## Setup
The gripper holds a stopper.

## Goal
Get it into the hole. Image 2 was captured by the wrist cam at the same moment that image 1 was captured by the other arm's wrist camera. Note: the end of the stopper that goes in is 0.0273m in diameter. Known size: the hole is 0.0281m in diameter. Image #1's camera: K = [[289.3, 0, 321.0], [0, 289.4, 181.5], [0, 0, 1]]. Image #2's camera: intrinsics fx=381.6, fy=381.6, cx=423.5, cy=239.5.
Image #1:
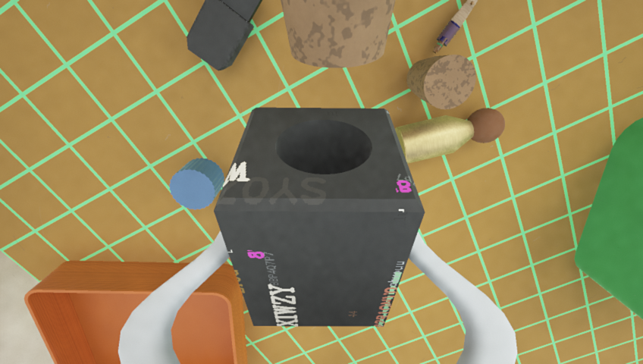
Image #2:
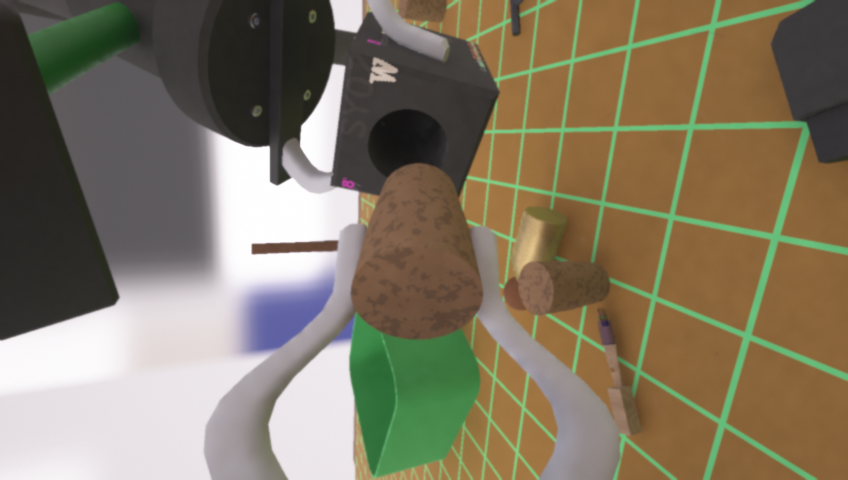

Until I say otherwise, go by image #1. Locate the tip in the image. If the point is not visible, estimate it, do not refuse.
(337,49)

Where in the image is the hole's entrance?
(323,143)

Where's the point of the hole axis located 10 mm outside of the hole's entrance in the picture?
(324,112)

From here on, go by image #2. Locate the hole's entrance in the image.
(408,148)

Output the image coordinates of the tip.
(419,197)

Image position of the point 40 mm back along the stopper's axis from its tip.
(417,290)

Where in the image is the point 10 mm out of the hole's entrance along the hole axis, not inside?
(407,162)

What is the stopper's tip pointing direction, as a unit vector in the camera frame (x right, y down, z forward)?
[0.00, -0.61, 0.79]

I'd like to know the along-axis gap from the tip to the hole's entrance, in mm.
25 mm

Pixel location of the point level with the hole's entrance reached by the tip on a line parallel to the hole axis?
(418,159)

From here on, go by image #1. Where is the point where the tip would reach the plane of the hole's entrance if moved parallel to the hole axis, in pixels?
(333,135)

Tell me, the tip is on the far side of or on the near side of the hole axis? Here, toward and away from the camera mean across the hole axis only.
far side

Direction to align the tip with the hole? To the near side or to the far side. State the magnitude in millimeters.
near side, 5 mm

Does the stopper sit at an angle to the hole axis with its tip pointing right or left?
right

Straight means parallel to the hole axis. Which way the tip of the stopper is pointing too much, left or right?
It points too much to the right.
